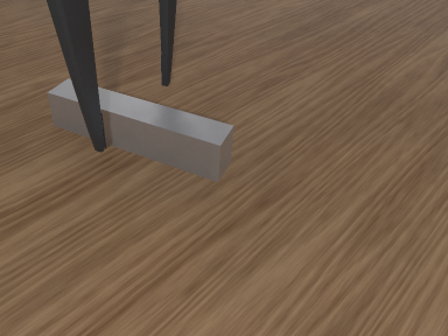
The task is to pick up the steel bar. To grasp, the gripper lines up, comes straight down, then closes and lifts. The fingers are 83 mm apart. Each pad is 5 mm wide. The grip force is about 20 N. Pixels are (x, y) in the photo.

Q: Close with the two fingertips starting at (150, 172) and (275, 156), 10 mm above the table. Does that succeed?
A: No.
